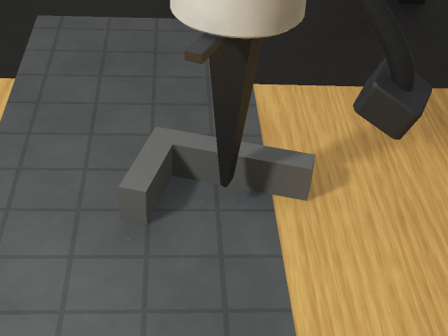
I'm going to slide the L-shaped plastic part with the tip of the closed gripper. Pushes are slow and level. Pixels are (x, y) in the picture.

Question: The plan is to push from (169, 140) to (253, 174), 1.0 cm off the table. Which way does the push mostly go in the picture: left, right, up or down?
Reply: right

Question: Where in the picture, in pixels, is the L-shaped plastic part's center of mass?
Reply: (203, 168)

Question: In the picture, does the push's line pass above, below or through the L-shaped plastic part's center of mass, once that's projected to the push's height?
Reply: Above it

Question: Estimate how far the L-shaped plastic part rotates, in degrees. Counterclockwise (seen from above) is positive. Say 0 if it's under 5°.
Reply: -10
